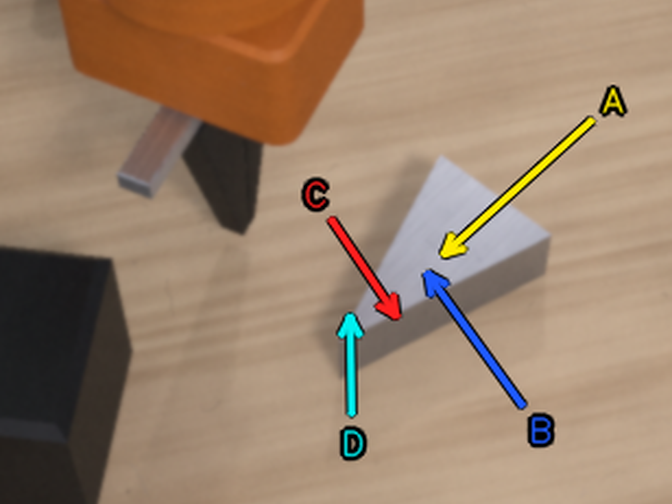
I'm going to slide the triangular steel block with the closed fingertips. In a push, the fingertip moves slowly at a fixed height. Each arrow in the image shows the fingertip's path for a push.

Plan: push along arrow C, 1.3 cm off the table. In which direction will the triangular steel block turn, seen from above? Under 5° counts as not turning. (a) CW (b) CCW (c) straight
b

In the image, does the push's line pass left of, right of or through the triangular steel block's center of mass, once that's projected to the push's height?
Left of it

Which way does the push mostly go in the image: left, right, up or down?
down

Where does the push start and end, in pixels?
From (331, 220) to (396, 315)
